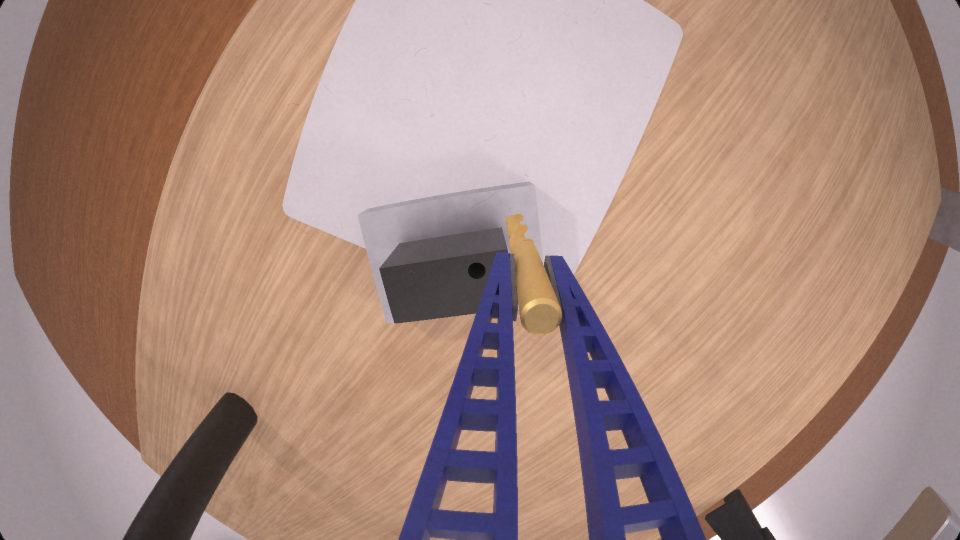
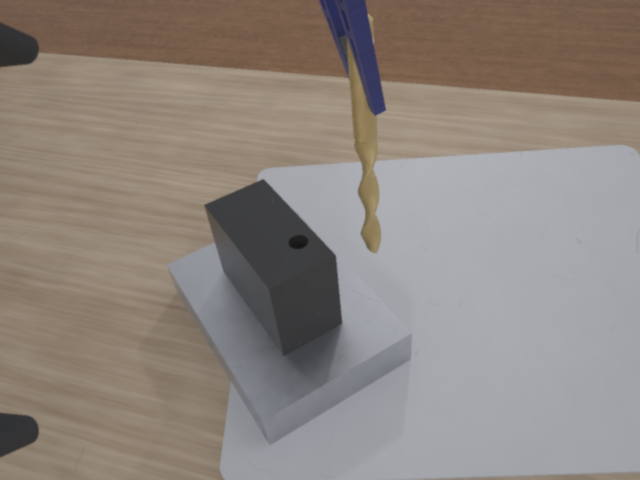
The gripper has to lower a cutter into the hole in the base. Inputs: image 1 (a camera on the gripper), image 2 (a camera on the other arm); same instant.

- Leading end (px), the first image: (514, 218)
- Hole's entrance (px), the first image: (476, 270)
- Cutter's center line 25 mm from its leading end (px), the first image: (517, 229)
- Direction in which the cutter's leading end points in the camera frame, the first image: [0.04, -0.35, 0.94]
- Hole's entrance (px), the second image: (298, 241)
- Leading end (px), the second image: (371, 247)
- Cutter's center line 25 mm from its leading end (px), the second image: (369, 207)
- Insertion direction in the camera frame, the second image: [0.08, 0.72, 0.69]
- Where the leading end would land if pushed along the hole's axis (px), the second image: (371, 247)
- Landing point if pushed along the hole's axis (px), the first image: (514, 218)

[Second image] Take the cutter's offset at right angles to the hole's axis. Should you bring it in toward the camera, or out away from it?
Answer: Out away from it

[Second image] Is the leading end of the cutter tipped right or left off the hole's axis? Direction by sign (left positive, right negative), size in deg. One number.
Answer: -0.7

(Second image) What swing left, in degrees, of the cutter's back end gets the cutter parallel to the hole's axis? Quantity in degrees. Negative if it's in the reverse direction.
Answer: -0.7

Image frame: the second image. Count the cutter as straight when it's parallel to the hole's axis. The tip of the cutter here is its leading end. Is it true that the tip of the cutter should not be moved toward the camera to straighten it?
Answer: Yes

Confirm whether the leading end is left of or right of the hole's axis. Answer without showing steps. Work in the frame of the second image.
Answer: Right

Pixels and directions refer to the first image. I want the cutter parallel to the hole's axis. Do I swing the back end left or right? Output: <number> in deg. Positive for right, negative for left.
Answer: 2.1

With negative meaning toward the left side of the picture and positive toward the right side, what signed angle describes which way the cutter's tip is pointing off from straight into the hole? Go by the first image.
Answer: +2.1°
